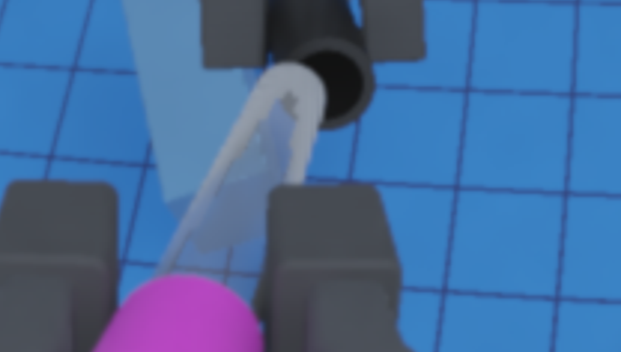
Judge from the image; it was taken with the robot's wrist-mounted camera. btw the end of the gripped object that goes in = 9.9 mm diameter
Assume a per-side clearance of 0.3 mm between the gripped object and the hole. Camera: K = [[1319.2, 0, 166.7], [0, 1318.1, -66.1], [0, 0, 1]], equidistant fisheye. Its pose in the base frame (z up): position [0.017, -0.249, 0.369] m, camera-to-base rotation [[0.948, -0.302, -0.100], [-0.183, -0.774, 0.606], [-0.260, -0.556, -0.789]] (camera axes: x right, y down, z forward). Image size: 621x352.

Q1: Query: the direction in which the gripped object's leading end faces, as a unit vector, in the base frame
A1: [0.11, 0.65, -0.75]

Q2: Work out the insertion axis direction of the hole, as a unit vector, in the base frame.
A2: [0.00, 0.77, -0.64]

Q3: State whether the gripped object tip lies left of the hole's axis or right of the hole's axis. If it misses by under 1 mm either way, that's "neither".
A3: Left

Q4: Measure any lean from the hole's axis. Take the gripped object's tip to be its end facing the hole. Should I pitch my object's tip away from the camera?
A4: No.

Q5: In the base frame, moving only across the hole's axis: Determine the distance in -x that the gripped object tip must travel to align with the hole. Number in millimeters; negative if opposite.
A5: -5.3

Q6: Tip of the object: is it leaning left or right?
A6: Right.

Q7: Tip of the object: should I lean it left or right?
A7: Left.

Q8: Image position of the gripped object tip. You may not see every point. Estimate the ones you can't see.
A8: [289, 97]

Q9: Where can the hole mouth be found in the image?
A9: [326, 85]

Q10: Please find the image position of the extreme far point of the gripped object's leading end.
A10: [295, 128]

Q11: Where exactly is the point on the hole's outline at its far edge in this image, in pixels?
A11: [333, 119]

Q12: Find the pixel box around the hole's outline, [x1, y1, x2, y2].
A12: [289, 49, 364, 120]

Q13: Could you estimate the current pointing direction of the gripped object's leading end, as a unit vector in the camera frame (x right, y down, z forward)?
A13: [0.19, -0.12, 0.98]

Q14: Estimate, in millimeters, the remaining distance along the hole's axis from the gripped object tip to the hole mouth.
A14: 2.8 mm

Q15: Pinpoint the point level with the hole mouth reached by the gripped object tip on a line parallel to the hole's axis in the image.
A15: [288, 90]

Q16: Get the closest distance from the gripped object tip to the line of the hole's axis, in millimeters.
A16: 5.3 mm
